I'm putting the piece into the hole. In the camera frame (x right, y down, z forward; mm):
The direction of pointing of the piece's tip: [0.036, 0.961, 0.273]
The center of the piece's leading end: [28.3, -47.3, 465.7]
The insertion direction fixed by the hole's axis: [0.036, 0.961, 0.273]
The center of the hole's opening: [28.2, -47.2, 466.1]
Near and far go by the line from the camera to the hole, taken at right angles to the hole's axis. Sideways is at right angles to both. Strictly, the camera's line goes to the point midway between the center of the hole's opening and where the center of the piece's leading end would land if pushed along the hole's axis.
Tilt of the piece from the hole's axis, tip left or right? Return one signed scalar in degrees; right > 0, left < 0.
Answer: 0
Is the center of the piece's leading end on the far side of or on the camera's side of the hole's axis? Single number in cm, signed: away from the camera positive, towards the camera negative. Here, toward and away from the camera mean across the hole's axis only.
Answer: -0.04
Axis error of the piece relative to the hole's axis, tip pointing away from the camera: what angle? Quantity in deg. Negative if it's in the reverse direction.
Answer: 0
